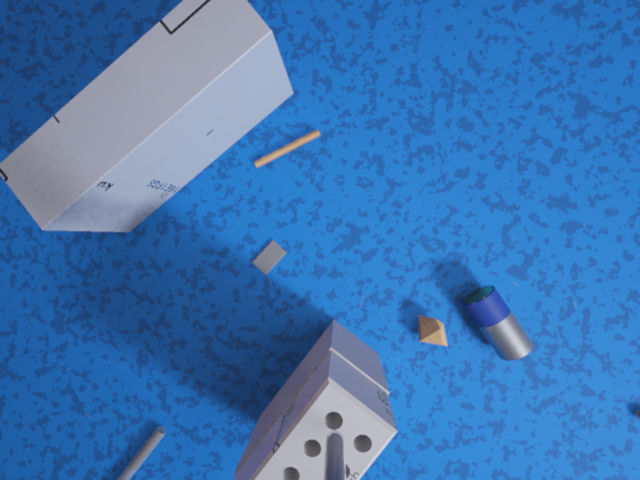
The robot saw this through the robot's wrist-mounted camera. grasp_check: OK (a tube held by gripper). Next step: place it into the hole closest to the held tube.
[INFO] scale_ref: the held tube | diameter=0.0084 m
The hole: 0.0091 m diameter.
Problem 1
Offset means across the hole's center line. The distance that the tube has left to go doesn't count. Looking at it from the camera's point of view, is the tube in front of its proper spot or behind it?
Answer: behind
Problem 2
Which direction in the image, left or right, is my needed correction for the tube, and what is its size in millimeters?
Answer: Left, 1.1 mm
